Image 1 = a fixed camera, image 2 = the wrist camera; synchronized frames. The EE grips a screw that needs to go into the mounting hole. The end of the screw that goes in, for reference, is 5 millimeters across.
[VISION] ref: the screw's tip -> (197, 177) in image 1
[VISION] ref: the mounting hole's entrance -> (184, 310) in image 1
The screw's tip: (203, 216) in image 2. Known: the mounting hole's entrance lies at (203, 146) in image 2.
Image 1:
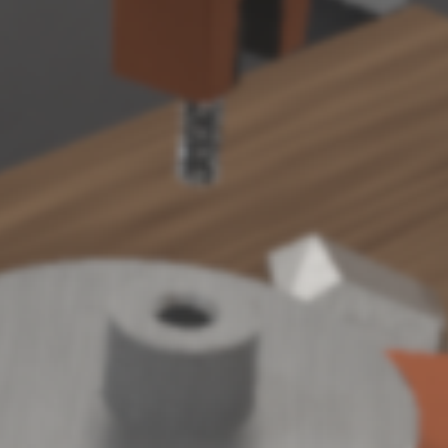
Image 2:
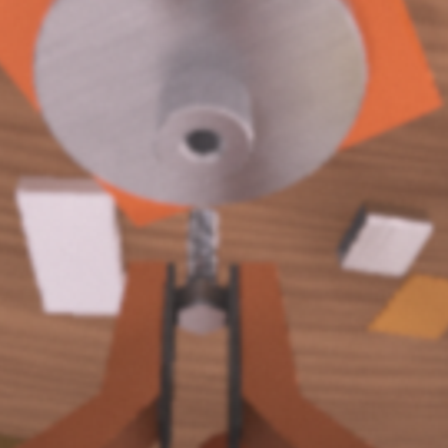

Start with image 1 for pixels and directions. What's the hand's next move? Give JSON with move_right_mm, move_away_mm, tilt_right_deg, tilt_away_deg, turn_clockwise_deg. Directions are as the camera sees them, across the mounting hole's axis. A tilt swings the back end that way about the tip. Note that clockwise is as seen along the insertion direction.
{"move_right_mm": -0.3, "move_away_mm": -0.1, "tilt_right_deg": 0, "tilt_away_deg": 0, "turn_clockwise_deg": 0}
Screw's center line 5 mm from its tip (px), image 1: (200, 139)
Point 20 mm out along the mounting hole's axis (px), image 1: (196, 161)
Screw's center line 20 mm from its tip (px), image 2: (201, 310)
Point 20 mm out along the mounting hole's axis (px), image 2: (201, 224)
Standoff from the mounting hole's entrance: 17.9 mm
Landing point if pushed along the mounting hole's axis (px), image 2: (204, 146)
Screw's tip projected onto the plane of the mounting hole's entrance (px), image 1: (187, 310)
